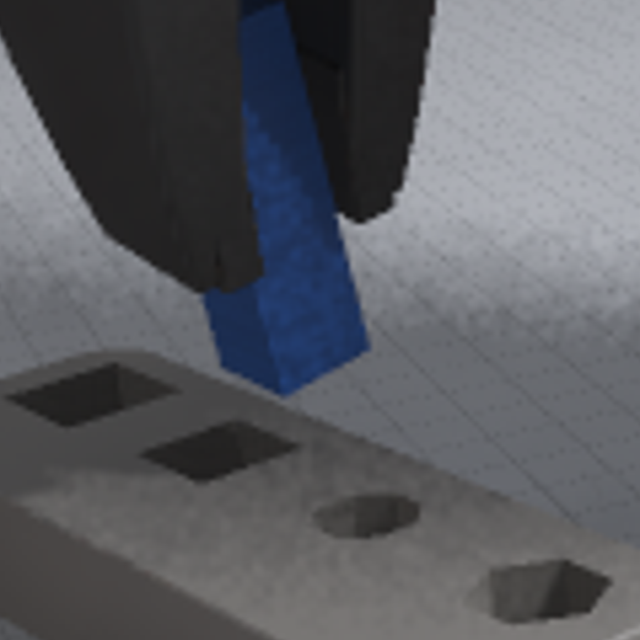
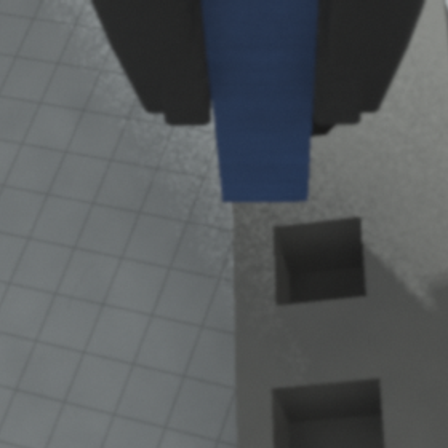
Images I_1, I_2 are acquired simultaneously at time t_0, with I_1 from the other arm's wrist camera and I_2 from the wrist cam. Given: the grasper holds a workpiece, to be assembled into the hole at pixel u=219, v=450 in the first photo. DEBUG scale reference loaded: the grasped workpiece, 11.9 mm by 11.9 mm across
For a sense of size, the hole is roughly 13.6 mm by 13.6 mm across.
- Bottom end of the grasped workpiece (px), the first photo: [296, 358]
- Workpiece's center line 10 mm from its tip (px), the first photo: [274, 279]
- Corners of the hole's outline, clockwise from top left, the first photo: [135, 453], [237, 419], [304, 447], [201, 484]
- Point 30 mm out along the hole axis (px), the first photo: [186, 196]
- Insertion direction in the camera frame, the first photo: [0.06, 0.93, 0.35]
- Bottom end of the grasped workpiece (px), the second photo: [264, 167]
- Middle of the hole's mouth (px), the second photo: [318, 260]
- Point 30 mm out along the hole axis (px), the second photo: [283, 127]
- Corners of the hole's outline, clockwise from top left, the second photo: [272, 226], [360, 216], [366, 296], [275, 305]
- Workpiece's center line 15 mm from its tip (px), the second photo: [262, 85]
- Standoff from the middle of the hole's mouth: 11.5 mm
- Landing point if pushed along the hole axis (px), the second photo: [279, 213]
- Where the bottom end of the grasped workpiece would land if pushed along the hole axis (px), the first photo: [307, 454]
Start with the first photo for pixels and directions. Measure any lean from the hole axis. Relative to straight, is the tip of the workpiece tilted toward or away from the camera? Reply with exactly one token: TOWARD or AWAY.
AWAY
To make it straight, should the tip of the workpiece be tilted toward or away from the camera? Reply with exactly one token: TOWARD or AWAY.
TOWARD
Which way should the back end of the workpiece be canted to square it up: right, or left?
It should be canted right.
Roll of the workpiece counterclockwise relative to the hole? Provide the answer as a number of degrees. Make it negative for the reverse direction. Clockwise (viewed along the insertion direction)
0.0
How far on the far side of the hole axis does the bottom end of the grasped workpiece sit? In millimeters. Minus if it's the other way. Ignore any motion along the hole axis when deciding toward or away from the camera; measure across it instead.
-4.6
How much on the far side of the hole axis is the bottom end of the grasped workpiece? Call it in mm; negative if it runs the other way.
-4.6
